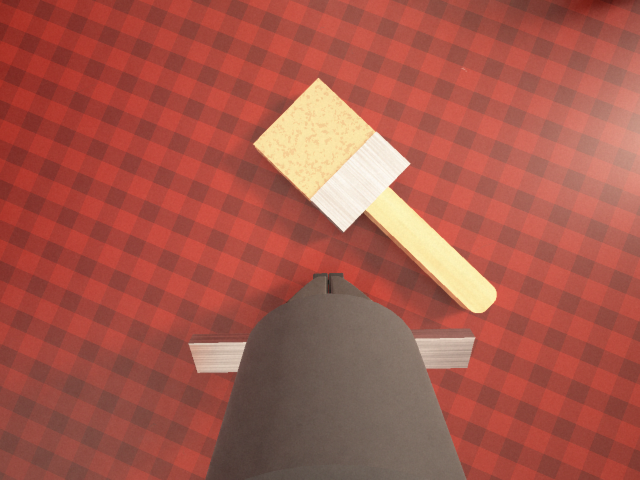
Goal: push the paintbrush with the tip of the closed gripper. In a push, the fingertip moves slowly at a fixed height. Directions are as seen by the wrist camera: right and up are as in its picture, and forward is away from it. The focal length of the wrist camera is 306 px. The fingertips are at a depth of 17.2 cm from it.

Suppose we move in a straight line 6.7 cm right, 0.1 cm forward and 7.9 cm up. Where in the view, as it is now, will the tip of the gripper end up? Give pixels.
(447, 138)

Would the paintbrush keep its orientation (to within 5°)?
No.
